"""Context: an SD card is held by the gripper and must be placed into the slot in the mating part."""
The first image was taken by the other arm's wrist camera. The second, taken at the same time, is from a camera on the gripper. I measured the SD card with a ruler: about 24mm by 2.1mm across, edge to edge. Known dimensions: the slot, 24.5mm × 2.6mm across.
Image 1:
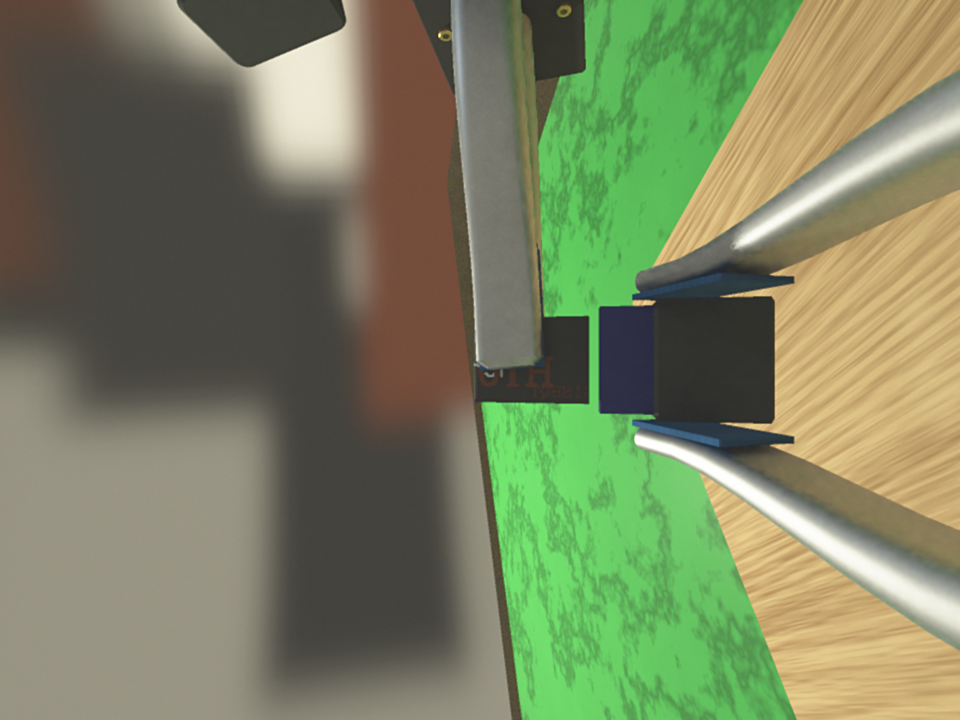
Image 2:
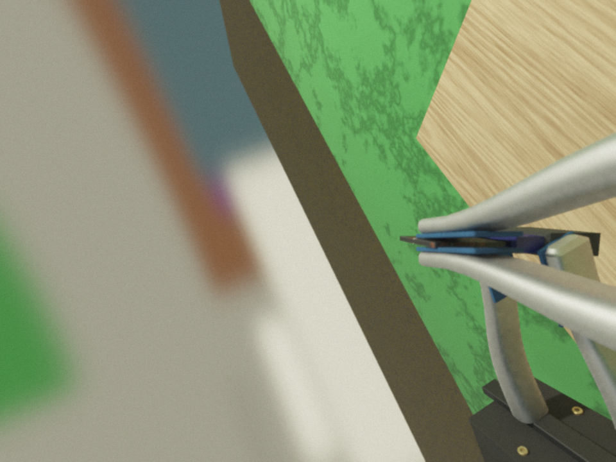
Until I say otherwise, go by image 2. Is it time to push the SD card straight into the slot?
Yes. It's lined up and straight, so slide it straight in.
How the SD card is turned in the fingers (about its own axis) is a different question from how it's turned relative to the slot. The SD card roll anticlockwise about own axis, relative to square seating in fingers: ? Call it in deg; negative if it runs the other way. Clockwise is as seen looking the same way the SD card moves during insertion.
-7.0
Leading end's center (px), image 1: x=589, y=360
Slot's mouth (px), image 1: x=598, y=359
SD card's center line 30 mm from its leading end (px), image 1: x=481, y=360
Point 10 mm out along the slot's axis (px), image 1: x=561, y=359
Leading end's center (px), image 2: x=482, y=241
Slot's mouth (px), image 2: x=486, y=240
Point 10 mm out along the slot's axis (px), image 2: x=467, y=241
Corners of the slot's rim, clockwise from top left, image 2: x=466, y=234, x=511, y=241, x=511, y=248, x=465, y=240
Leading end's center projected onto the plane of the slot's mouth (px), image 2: x=486, y=240
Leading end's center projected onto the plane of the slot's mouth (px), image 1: x=598, y=360
